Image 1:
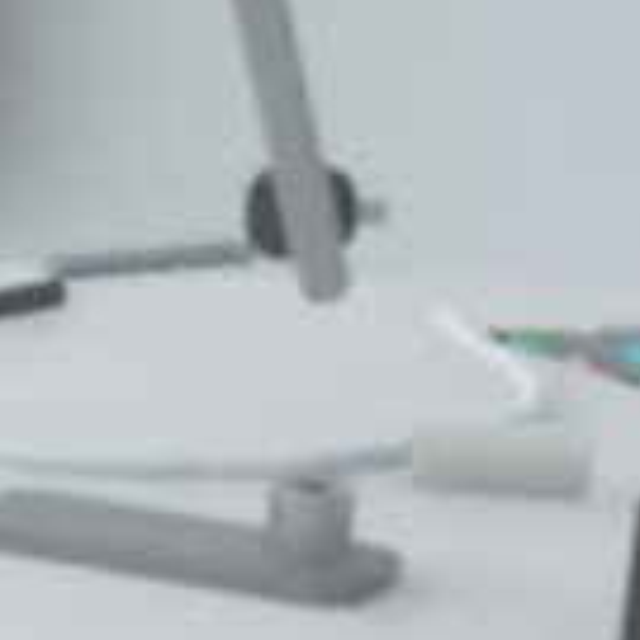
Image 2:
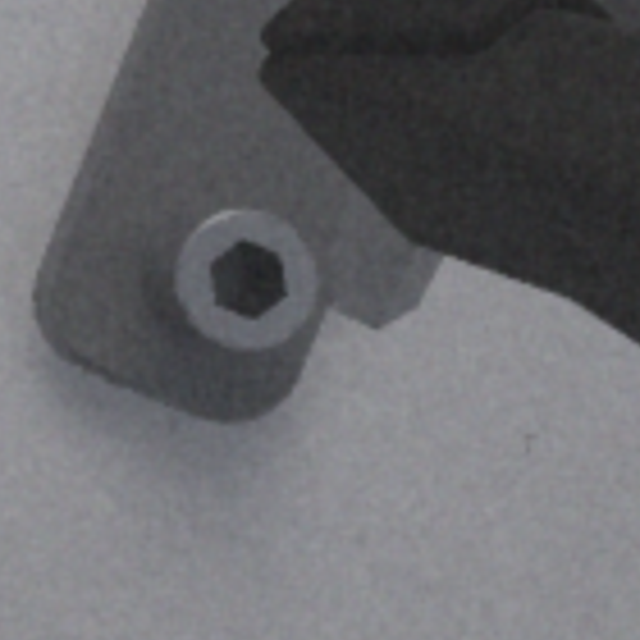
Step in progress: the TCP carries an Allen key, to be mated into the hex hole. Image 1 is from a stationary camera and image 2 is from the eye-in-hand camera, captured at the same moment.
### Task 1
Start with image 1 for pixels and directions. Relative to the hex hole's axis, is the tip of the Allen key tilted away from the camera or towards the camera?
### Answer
Away

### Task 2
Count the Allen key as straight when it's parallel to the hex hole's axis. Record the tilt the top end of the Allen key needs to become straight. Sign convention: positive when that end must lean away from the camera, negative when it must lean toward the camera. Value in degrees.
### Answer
20°

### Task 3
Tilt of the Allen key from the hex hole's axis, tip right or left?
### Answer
Right

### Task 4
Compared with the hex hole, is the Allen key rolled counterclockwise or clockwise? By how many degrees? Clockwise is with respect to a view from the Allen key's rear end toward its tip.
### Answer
7 deg clockwise

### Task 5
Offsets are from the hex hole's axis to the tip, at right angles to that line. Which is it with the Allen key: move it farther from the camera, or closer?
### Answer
Move it farther from the camera, 2 mm.

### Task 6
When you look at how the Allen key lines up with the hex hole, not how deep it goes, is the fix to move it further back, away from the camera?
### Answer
Yes

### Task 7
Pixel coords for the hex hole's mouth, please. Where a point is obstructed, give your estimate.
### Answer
[313, 488]

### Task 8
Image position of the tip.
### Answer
[327, 294]

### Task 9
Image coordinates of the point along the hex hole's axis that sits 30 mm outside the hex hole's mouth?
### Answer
[333, 276]

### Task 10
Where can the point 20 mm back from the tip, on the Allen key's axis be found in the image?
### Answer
[297, 163]

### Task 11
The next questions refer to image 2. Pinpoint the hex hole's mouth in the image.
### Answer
[248, 279]

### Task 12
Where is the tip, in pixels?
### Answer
[370, 287]

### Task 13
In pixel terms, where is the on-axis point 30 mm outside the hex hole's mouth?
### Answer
[414, 298]

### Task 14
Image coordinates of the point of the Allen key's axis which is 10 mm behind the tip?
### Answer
[386, 253]

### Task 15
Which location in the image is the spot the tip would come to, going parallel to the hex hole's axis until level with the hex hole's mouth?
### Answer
[222, 271]

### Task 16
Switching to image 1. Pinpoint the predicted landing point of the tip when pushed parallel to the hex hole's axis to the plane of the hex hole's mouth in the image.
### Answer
[308, 491]
